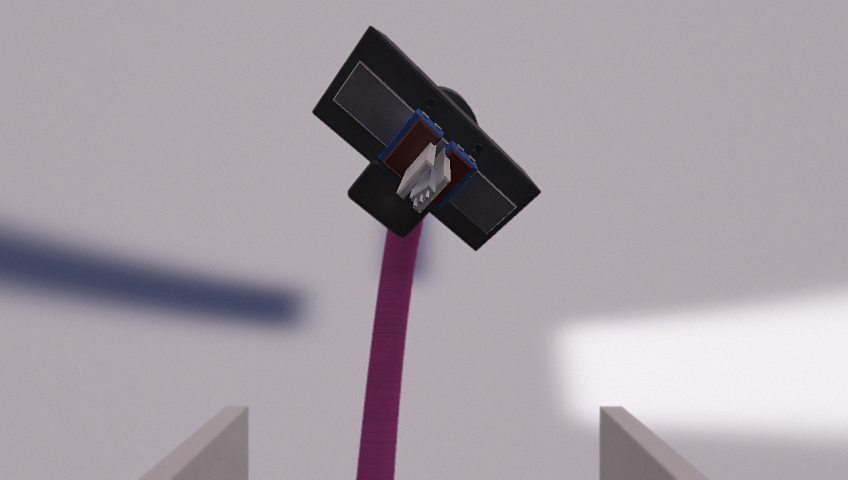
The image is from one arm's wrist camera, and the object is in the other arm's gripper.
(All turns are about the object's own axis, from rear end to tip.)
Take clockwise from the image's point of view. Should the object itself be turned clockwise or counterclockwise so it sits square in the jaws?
counterclockwise
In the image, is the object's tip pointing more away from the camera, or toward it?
toward
